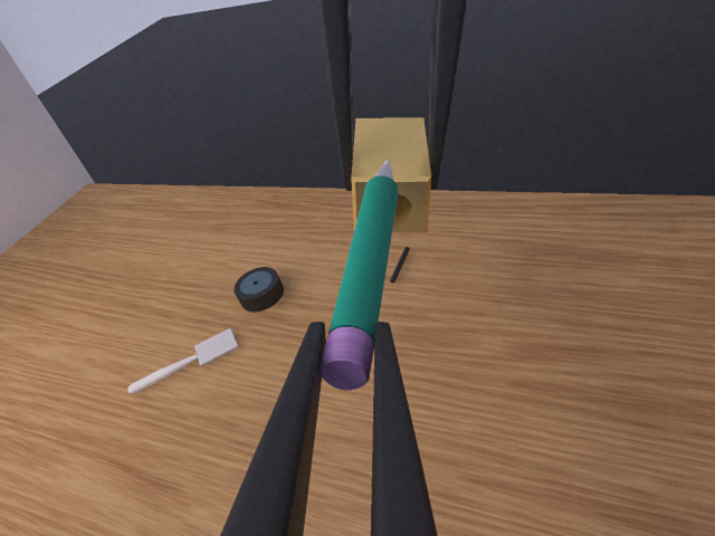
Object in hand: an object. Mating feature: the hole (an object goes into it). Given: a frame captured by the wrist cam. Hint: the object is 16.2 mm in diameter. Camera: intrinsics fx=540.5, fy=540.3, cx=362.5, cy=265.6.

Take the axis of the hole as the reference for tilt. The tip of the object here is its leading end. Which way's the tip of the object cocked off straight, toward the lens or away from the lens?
Away
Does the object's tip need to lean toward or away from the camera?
It needs to lean toward the camera.
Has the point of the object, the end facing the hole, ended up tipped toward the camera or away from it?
Away from it
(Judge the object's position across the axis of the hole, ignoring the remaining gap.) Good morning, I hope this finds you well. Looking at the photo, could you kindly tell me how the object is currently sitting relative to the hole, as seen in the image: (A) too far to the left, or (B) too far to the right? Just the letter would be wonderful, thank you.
A
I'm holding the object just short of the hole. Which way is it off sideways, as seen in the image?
Left.
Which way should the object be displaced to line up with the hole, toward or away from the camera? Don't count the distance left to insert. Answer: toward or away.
away
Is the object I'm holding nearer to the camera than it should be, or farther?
It's nearer than it should be.
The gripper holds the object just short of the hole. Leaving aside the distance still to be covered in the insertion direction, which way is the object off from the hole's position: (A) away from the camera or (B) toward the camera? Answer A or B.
B
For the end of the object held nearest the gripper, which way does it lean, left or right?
left
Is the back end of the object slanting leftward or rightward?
It slants leftward.
